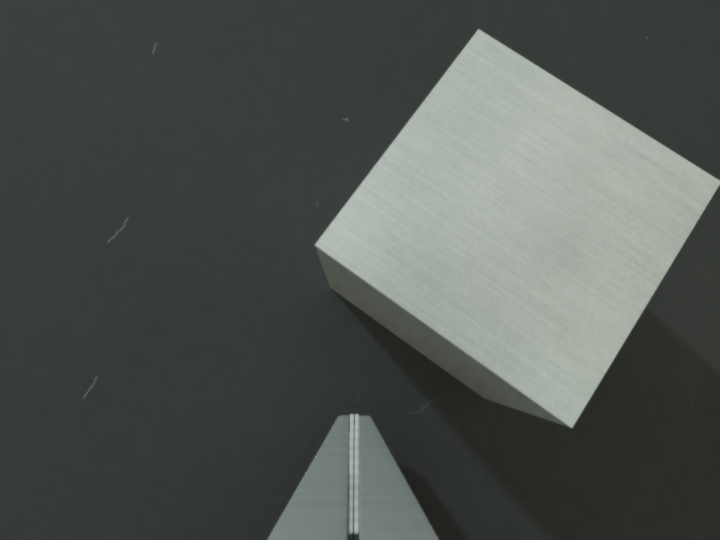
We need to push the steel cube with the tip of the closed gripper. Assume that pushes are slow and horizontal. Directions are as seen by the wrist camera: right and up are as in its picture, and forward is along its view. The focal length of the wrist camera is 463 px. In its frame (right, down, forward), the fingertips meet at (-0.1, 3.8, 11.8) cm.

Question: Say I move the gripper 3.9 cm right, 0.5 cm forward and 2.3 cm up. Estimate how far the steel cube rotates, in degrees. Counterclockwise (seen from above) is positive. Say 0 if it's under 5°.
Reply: 26
